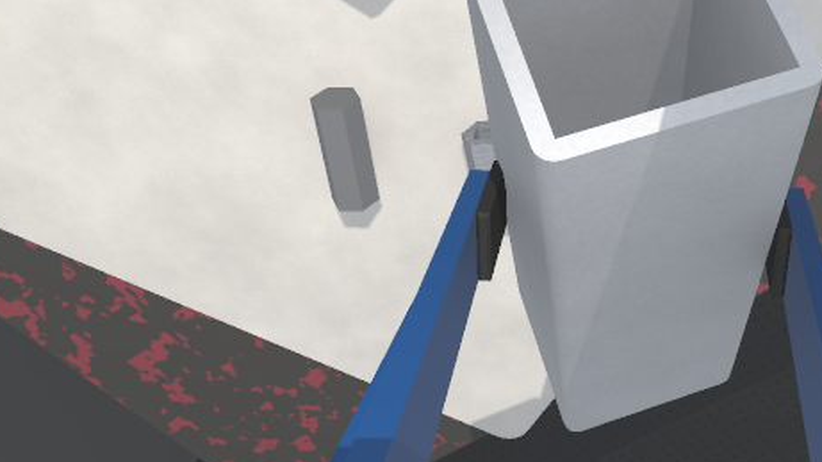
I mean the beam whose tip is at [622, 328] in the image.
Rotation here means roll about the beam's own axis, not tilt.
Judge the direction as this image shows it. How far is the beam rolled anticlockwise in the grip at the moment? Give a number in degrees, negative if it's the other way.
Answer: 22
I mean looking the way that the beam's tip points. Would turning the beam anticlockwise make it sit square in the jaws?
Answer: no
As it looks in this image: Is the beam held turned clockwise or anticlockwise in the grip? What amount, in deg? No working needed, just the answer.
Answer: anticlockwise, 22°
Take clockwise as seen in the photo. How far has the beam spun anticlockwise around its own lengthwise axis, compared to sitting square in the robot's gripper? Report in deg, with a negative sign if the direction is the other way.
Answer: 22
